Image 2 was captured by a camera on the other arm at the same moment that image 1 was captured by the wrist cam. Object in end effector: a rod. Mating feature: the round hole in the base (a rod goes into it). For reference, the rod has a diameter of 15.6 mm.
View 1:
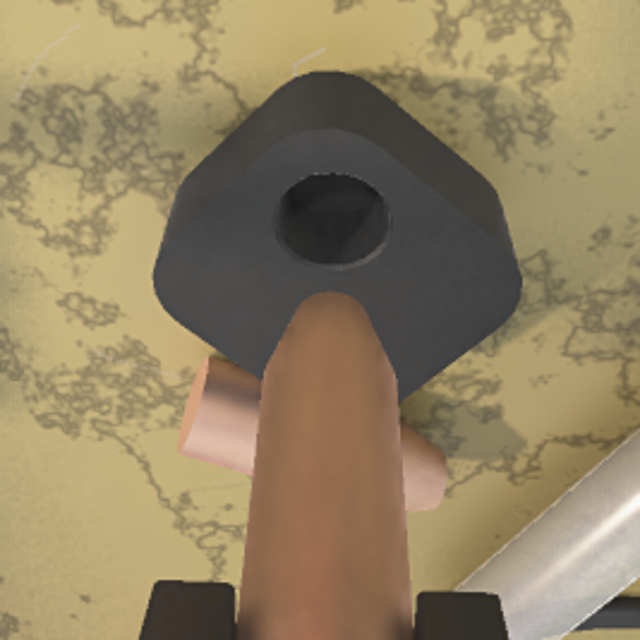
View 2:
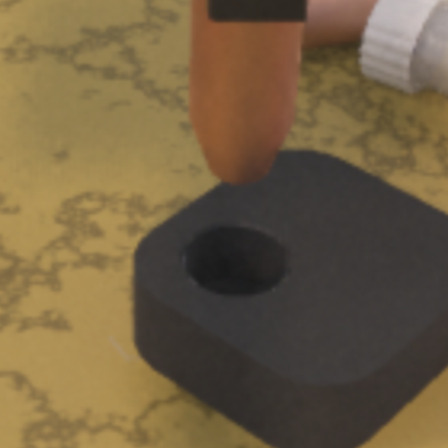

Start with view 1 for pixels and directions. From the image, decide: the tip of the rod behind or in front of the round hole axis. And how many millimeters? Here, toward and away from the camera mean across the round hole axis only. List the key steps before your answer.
View 1: tip at [330, 320], round hole at [332, 222]
View 2: tip at [238, 165], round hole at [236, 258]
Let g be the gap along the axis, d the offset away from view 1's camera, and s the offset to the right in view 1
s ≈ 0.1 mm
In view 1 it looks 11.6 mm out along the axis: 0.65 g + 0.76 d = 11.6
In view 2 it looks -0.5 mm across the axis (right is positive): 1.0 d - 0.07 s = -0.5
Solving: g = 18.4 mm, d = -0.5 mm
Answer: in front, 0.5 mm
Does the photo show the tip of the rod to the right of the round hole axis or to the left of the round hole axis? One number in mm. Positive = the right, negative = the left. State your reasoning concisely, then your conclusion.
Tip at [330, 320], round hole at [332, 222]
Gap along the axis ≈ 18.4 mm
Pushed straight in, it lands at [332, 220]
Its miss has a component of 0.3 px to the right
Scale that way ≈ 6.73 px/mm
Offset = 0.3 / 6.73 = 0.0 mm
Answer: 0.0
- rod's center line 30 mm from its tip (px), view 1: [325, 583]
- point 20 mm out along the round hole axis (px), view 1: [330, 333]
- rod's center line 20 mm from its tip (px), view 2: [245, 51]
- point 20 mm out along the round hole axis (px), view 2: [242, 156]
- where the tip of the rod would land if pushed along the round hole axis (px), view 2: [233, 257]
